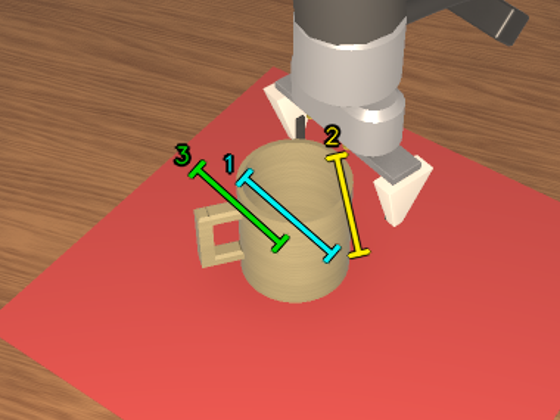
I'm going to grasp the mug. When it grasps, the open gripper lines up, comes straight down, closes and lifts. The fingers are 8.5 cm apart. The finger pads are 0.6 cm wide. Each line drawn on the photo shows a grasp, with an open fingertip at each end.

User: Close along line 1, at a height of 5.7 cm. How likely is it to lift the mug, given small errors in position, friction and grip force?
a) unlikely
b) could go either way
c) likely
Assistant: c
